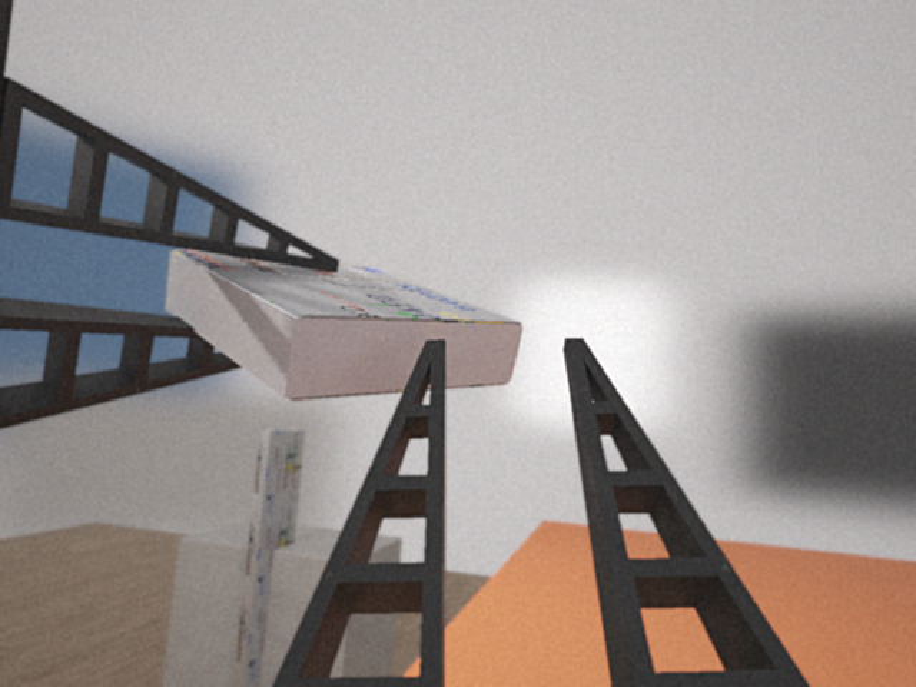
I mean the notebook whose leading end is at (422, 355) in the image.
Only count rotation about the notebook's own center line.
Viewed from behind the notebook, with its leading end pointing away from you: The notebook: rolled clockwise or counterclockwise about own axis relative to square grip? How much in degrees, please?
clockwise, 4°
